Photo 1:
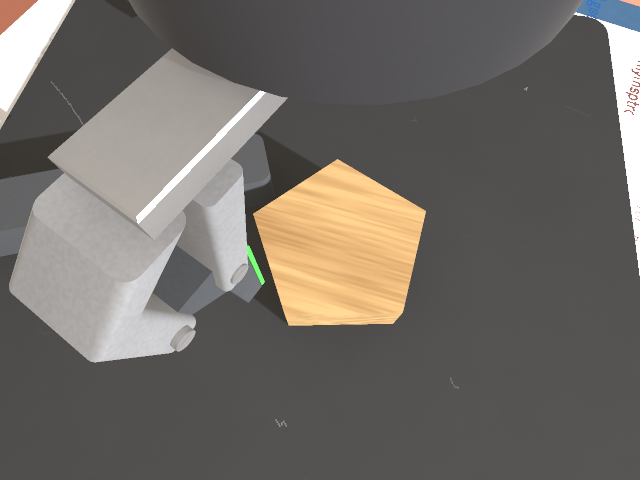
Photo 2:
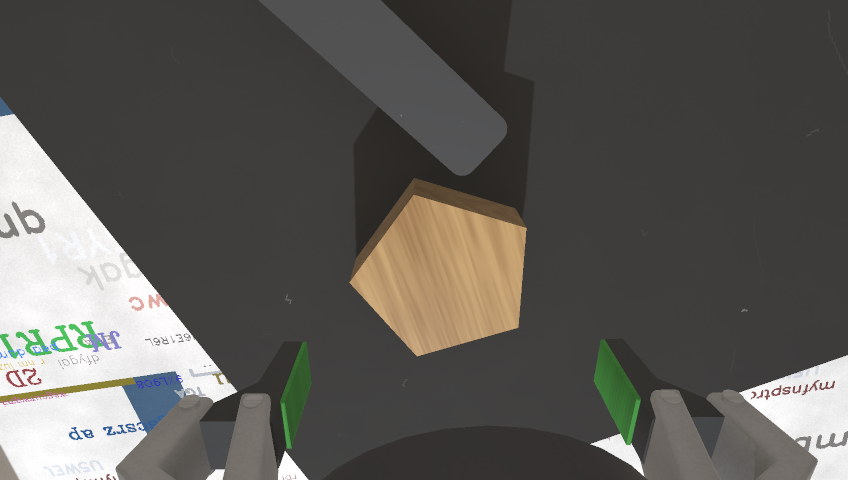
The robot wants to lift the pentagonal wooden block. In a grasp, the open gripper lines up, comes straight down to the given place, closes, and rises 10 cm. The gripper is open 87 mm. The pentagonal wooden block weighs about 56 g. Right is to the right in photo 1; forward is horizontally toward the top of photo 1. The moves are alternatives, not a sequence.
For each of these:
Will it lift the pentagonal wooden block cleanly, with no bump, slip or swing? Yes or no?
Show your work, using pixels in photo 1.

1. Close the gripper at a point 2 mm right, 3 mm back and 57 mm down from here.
Open fingertips: [271, 320] and [389, 166]
Their height above the table: 27 mm
Way in: clear.
Between the pads: nothing. They close 3 mm short of it.
Answer: No

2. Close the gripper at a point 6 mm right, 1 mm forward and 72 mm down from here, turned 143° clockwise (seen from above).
Open fingertips: [337, 160] and [347, 335]
Their height above the table: 13 mm
Way in: clear.
The fingers overlap it by 11 mm from their tips.
Width at the pads: 72 mm
Once gripped, the pads press on it head-on.
Weight: about 56 g
Center of mass: [339, 248], 3 mm horizontally from the middle of where it's gripped
The pads can hold that.
Answer: Yes

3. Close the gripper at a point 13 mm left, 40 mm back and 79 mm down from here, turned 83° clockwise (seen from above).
Open fingertips: [218, 288] and [390, 383]
Their height above the table: 5 mm
Way in: clear.
The fingers overlap it by 19 mm from their tips.
They meet a corner or a slope.
That's too steep for friction to hold.
Answer: No

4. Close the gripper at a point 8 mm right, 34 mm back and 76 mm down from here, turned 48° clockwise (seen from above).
Open fingertips: [248, 329] and [444, 308]
Their height above the table: 8 mm
Way in: clear.
The fingers overlap it by 16 mm from their tips.
Width at the pads: 52 mm
Once gripped, the pads press on it about 20° from head-on.
Weight: about 56 g
Center of mass: [339, 248], 31 mm horizontally from the middle of where it's gripped
The pads can hold that.
Answer: Yes

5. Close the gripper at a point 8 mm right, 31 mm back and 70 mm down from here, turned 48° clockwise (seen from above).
Open fingertips: [247, 319] and [449, 297]
Their height above the table: 15 mm
Way in: clear.
The fingers overlap it by 9 mm from their tips.
Width at the pads: 54 mm
Once gripped, the pads press on it about 20° from head-on.
Weight: about 56 g
Center of mass: [339, 248], 29 mm horizontally from the middle of where it's gripped
The pads can hold that.
Answer: Yes

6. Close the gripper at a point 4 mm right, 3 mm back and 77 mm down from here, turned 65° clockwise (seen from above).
Open fingertips: [249, 238] and [431, 270]
Their height above the table: 7 mm
Way in: clear.
The fingers overlap it by 17 mm from their tips.
Width at the pads: 73 mm
Once gripped, the pads press on it head-on.
Weight: about 56 g
Center of mass: [339, 248], 5 mm horizontally from the middle of where it's gripped
The pads can hold that.
Answer: Yes

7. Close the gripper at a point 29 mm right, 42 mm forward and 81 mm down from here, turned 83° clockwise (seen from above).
Open fingertips: [311, 142] and [462, 211]
Their height above the table: 3 mm
Way in: clear.
Between the pads: nothing. They close 8 mm to the side of it.
Answer: No

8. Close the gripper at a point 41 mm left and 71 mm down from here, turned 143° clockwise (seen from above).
Open fingertips: [244, 161] and [236, 338]
Their height above the table: 14 mm
Way in: a finger hits the hammer at [256, 148].
Answer: No
